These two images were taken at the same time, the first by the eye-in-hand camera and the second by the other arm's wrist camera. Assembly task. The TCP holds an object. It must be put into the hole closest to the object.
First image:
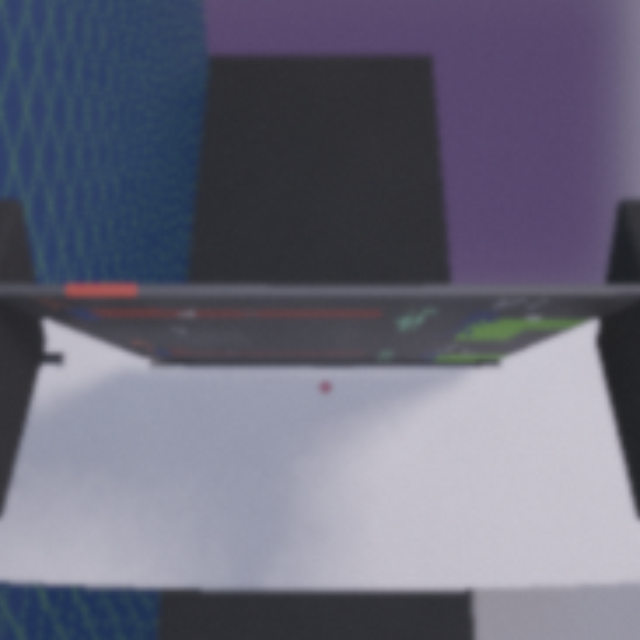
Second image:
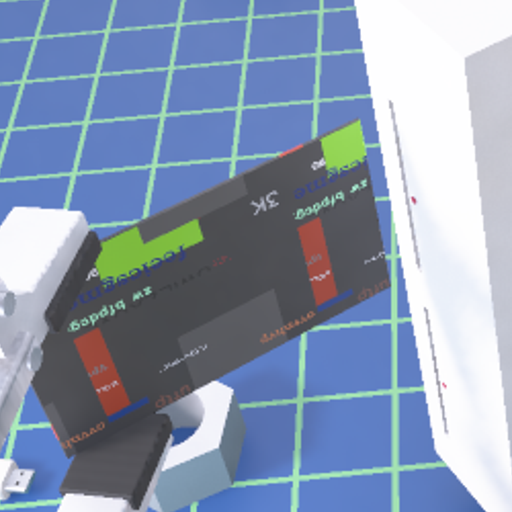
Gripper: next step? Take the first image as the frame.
It's lined up and straight, so slide it straight in.
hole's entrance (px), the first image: [325, 361]
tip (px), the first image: [323, 357]
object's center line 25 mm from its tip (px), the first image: [322, 345]
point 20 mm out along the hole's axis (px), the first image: [324, 352]
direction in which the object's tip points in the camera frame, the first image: [0.00, 0.17, 0.99]
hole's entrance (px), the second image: [405, 190]
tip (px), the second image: [375, 206]
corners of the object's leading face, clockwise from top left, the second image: [358, 122], [361, 124], [390, 282], [388, 280]
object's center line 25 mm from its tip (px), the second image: [282, 253]
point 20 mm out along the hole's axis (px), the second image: [332, 227]
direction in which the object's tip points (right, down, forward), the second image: [0.81, -0.45, 0.38]
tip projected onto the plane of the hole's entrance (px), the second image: [405, 191]
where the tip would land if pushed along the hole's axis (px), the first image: [323, 360]

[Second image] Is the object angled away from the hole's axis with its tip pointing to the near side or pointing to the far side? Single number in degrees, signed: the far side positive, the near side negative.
0
